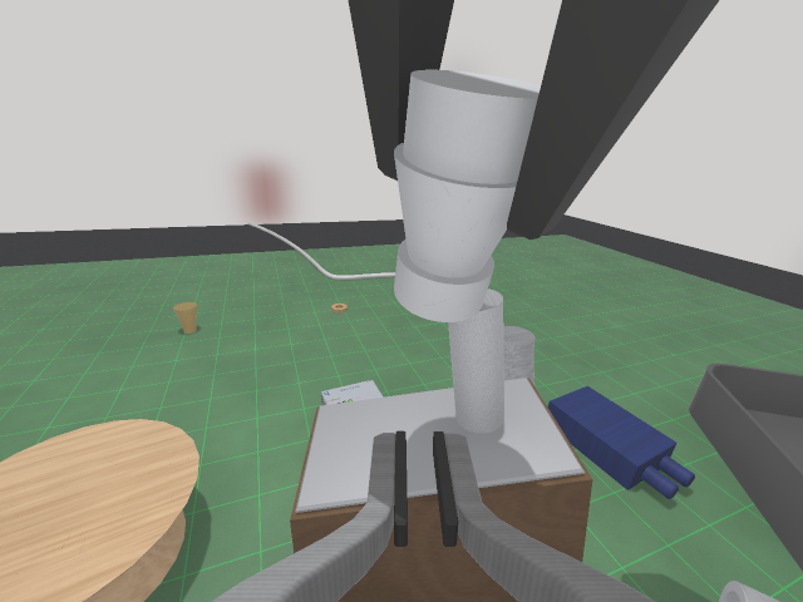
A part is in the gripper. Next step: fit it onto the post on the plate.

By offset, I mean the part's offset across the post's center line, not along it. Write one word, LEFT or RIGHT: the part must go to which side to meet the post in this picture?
RIGHT
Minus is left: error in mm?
-10 mm
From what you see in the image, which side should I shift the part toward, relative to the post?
The right
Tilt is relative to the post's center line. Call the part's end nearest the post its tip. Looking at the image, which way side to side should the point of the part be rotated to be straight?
Right
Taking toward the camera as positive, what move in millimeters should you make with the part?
-6 mm
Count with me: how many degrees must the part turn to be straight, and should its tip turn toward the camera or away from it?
13.3 degrees, toward the camera.
